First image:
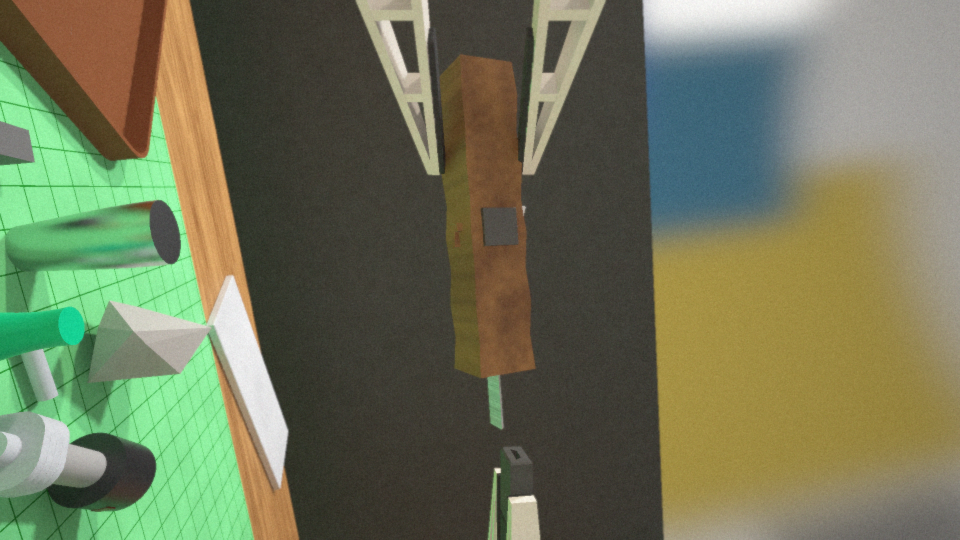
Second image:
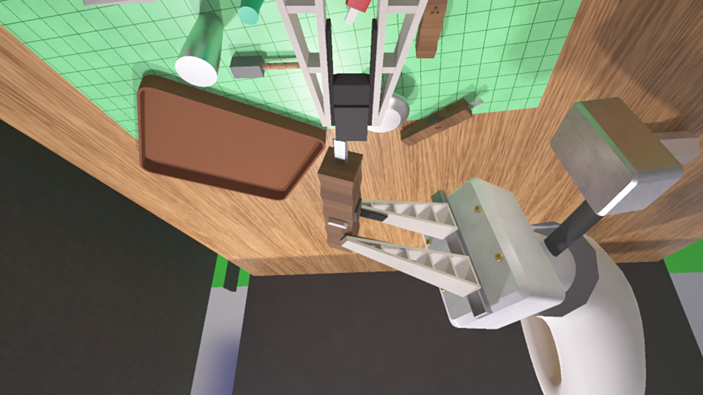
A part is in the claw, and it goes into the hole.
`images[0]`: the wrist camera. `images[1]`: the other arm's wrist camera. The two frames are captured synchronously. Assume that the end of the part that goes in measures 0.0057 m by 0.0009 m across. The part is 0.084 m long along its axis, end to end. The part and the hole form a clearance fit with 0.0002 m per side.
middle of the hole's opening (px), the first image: (515, 454)
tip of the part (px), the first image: (497, 426)
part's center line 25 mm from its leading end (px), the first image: (490, 319)
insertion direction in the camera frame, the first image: [0.00, 1.00, -0.01]
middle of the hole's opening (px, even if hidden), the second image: (351, 136)
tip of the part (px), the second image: (339, 140)
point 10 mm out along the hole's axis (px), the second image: (351, 156)
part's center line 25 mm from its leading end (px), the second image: (341, 180)
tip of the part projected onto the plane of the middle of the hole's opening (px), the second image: (339, 129)
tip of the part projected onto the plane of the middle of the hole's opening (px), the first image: (497, 448)
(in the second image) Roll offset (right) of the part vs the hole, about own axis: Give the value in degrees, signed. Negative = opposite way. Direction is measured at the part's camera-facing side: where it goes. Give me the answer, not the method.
-17
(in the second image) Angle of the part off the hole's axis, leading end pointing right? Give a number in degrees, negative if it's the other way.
0
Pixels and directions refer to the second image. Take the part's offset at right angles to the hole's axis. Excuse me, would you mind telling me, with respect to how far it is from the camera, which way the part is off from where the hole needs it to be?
Too far from the camera
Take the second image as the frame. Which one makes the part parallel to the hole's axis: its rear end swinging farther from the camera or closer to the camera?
closer
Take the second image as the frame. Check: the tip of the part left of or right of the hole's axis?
left
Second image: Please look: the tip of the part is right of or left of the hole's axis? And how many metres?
0.004 m left
